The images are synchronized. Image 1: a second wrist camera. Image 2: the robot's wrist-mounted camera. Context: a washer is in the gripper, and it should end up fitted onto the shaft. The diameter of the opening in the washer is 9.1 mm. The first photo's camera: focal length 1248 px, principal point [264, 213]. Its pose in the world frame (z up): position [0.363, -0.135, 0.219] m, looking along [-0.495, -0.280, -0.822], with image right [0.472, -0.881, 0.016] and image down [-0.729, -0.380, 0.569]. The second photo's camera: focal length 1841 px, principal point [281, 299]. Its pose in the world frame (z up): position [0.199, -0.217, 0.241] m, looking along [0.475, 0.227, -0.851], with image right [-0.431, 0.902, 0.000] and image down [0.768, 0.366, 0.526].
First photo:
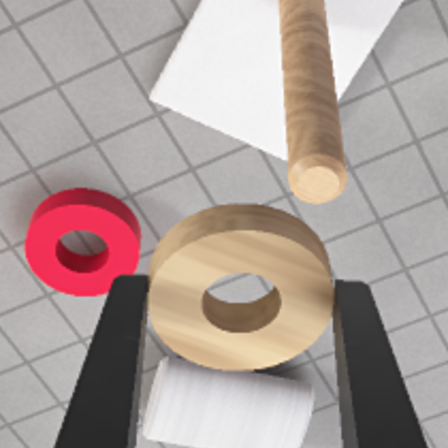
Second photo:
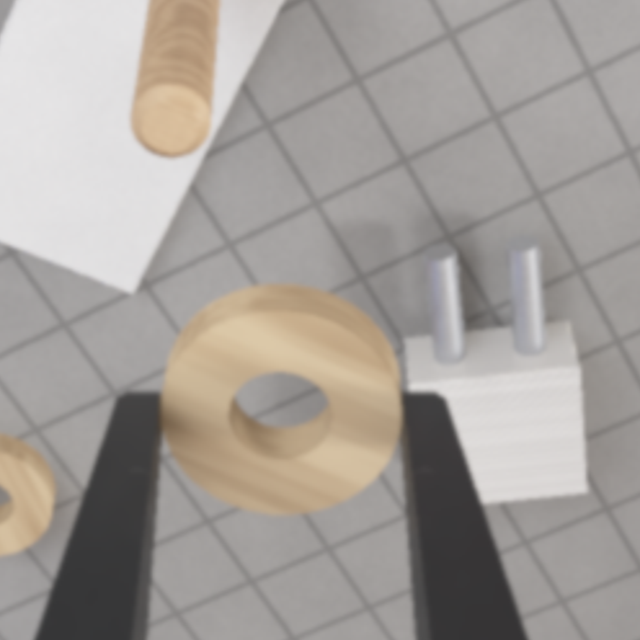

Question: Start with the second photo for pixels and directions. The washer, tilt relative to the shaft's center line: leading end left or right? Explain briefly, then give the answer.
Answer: Leading end at [282, 385]
10 mm back along its center line: [278, 446]
If it were straight, that would be at [282, 451]
The difference has a component of 4.8 px left
At about 11.67 px/mm, that's 4.8 / 11.67 = 0.4 mm
Its rear end leans asin(0.4 / 10) = 2° that way, so its leading end points right
So: Right
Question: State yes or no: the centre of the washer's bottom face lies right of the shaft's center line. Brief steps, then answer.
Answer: Leading end at [282, 385], shaft at [169, 127]
Gap along the axis ≈ 33.7 mm
Pushed straight on, it lands at [282, 205]
Its miss has a component of 116.6 px right
Scale that way ≈ 9.57 px/mm
Offset = 116.6 / 9.57 = 12.2 mm
So: Yes
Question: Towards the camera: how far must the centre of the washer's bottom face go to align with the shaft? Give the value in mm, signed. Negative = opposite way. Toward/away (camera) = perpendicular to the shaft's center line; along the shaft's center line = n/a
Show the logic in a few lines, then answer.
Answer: The second photo: leading end at [282, 385], shaft at [169, 127]
The first photo: leading end at [239, 274], shaft at [318, 184]
Let g be the gap along the axis, d the offset away from the second photo's camera, and s the offset to the right in the second photo
s ≈ 12.2 mm
In the second photo it looks 21.8 mm out along the axis: 0.45 g + 0.89 d - 0.06 s = 21.8
In the first photo it looks 9.6 mm out along the axis: 0.55 g - 0.82 d - 0.18 s = 9.6
Solving: g = 33.8 mm, d = 8.3 mm
So: +8.3
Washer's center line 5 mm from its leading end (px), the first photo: [241, 302]
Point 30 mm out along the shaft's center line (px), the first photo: [331, 317]
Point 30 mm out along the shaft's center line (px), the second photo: [152, 277]
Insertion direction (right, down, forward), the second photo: [0.00, -0.53, 0.85]
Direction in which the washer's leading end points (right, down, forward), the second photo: [0.04, -0.48, 0.87]
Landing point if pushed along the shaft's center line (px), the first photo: [239, 126]
